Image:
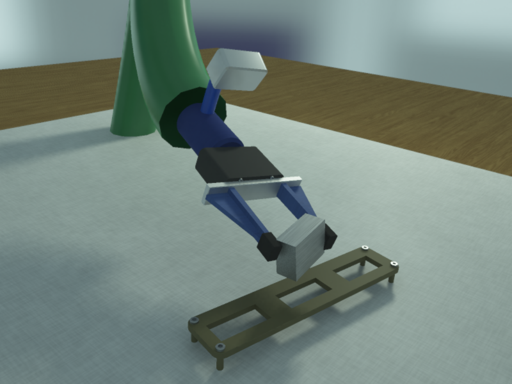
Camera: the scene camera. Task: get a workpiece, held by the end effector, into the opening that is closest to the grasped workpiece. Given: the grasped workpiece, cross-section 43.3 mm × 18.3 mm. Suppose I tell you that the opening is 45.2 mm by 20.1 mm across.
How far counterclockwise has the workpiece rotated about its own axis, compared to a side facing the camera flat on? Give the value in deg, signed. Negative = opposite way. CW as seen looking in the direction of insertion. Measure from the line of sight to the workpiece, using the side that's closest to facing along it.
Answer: -33
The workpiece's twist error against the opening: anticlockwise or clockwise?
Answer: The twist error is anticlockwise.
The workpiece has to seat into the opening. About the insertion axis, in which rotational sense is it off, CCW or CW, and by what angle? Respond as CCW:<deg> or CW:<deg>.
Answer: CCW:16
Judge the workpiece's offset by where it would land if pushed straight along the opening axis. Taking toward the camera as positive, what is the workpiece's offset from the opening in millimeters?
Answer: -5 mm
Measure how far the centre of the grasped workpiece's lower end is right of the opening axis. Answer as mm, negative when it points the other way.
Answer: -5
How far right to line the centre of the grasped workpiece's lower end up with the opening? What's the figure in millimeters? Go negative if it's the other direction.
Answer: +5
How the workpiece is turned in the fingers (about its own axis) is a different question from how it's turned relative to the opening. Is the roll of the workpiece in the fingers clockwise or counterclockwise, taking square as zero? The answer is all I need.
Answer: Counterclockwise
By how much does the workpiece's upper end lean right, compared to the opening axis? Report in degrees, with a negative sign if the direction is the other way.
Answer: -5
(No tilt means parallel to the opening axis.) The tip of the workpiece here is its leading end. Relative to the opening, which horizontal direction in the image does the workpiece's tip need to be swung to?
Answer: Left
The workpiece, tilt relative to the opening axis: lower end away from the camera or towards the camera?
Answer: Away
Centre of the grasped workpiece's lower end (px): (301, 262)
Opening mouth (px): (304, 292)
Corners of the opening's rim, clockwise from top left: (275, 295), (315, 277), (332, 289), (291, 308)
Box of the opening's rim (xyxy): [275, 277, 332, 308]
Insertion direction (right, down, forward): [-0.05, 0.91, 0.40]
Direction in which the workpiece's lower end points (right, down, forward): [0.06, 0.87, 0.49]
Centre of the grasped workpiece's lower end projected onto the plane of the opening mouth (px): (298, 287)
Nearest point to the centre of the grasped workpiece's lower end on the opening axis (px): (306, 267)
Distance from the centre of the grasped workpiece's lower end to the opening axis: 7 mm
